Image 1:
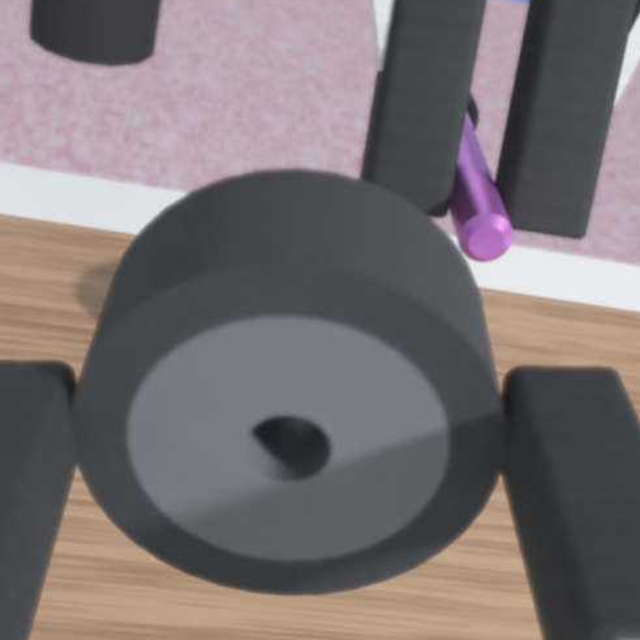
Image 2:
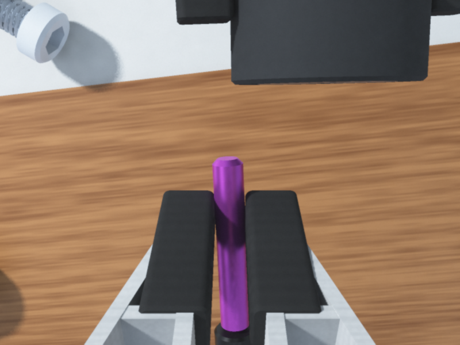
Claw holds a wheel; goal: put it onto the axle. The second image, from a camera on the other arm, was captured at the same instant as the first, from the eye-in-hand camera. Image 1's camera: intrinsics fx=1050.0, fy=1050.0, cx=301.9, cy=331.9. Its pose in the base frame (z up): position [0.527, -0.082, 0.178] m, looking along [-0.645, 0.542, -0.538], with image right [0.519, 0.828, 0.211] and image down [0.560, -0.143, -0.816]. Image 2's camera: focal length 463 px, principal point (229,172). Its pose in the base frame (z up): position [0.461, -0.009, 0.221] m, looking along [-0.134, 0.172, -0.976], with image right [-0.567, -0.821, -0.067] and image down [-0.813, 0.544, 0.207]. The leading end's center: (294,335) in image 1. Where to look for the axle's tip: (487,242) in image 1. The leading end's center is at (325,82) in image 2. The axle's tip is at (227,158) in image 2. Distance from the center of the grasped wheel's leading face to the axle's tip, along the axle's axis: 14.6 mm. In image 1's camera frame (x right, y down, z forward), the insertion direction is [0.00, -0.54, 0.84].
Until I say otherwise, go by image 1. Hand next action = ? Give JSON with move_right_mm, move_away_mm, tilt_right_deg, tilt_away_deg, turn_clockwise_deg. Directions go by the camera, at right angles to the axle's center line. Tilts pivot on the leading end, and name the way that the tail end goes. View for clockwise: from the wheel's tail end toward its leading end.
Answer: {"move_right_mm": 23.6, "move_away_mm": 0.3, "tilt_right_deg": 2, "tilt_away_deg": -2, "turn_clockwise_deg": 0}
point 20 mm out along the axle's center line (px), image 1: (516,330)
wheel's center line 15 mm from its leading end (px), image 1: (289,422)
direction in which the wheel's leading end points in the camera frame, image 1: [0.03, -0.57, 0.82]
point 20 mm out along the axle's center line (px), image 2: (222,62)
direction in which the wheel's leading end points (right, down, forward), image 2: [0.02, 0.98, 0.17]
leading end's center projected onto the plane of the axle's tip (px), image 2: (325,147)
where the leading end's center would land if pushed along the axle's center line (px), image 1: (295,271)

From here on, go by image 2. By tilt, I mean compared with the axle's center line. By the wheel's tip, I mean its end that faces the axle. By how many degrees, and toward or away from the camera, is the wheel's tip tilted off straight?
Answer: 3 degrees, toward the camera.

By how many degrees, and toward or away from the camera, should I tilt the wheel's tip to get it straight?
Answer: 3 degrees, away from the camera.
